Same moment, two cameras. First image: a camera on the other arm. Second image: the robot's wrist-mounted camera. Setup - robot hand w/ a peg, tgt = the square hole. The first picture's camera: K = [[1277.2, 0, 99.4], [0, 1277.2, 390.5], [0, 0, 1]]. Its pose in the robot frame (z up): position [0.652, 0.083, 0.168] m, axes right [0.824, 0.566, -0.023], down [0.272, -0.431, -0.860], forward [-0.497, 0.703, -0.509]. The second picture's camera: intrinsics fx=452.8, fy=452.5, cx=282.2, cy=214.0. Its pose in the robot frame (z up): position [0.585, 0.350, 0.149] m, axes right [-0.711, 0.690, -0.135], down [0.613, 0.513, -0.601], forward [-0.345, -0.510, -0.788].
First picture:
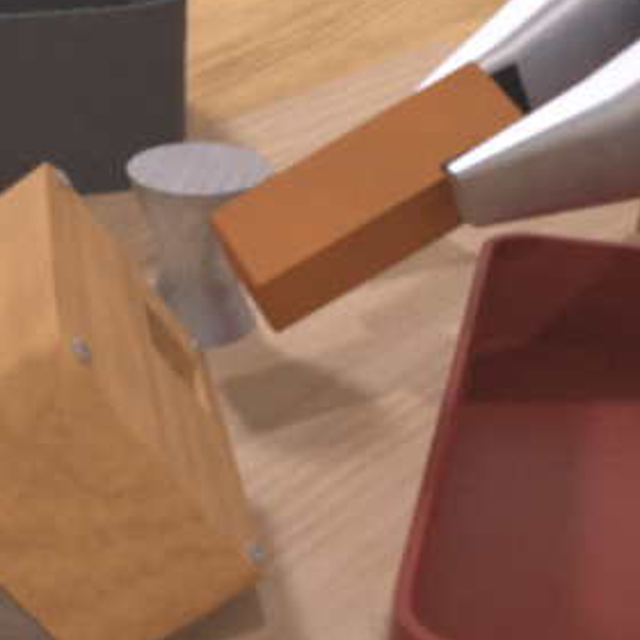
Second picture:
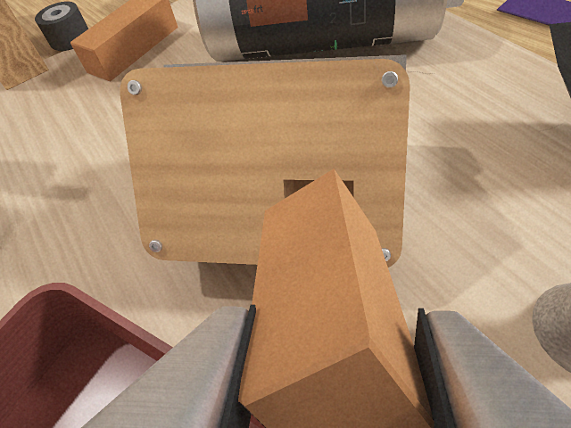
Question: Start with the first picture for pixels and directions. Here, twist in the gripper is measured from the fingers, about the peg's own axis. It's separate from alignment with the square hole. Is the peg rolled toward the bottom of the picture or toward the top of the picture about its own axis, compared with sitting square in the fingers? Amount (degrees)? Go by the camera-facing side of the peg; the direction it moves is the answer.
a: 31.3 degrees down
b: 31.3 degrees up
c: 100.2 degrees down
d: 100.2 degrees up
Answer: a
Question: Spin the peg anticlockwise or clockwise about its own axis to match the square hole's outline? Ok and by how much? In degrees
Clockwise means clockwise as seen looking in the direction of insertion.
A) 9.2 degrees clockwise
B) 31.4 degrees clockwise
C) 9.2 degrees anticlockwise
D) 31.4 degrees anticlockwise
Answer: B
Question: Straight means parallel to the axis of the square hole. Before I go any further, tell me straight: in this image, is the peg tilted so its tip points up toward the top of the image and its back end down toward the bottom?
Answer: Yes
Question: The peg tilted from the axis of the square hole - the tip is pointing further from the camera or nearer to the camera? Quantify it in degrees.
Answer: nearer, 11.4 degrees
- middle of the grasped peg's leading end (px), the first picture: (241, 276)
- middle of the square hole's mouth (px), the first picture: (175, 355)
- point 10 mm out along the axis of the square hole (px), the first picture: (214, 329)
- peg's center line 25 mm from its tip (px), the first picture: (346, 214)
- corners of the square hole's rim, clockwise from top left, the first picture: (141, 296), (196, 364), (210, 415), (151, 344)
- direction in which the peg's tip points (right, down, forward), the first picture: [-0.86, 0.51, 0.06]
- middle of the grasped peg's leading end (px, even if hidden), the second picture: (320, 219)
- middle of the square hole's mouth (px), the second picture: (318, 213)
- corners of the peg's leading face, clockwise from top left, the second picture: (269, 210), (332, 171), (371, 228), (309, 262)
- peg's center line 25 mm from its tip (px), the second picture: (326, 272)
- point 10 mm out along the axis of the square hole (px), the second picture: (314, 224)
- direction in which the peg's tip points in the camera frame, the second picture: [0.03, -0.44, 0.90]
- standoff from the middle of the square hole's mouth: 21 mm
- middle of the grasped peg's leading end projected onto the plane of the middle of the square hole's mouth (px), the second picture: (327, 197)
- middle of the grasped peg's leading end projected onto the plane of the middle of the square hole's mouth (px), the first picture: (159, 331)
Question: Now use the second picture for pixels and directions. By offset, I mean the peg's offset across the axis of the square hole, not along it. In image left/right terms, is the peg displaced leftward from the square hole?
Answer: No
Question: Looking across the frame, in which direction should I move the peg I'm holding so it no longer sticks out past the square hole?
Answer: To the left.
